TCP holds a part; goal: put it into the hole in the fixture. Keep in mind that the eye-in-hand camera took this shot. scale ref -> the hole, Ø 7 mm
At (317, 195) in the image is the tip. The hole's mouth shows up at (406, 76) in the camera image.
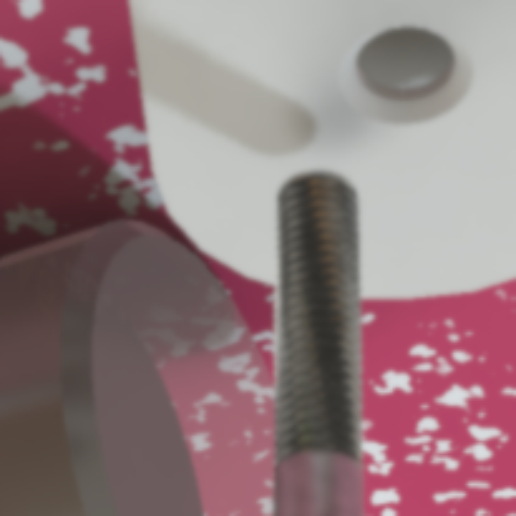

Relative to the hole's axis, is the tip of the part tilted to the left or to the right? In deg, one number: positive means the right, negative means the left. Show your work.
Tip at (317, 195)
20 mm back along its center line: (318, 431)
If it were straight, that would be at (321, 432)
The difference has a component of 3.0 px to the left
At about 15.21 px/mm, that's 3.0 / 15.21 = 0.2 mm
Its tail end leans asin(0.2 / 20) = 1° that way, so its tip points to the right
Answer: 1
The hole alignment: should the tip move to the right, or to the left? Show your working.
Tip at (317, 195), hole at (406, 76)
Gap along the axis ≈ 4.3 mm
Pushed straight in, it lands at (316, 149)
Its miss has a component of 91.5 px to the left
Scale that way ≈ 14.15 px/mm
Offset = 91.5 / 14.15 = 6.5 mm
Answer: Right
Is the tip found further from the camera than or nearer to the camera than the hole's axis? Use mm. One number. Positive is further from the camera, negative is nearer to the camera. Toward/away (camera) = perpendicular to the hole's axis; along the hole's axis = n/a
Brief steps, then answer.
Tip at (317, 195), hole at (406, 76)
Gap along the axis ≈ 4.3 mm
Pushed straight in, it lands at (316, 149)
Its miss has a component of 69.0 px further from the camera
Scale that way ≈ 10.09 px/mm
Offset = 69.0 / 10.09 = 6.8 mm
Answer: 6.8
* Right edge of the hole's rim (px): (456, 75)
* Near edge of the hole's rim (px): (406, 39)
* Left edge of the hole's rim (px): (355, 78)
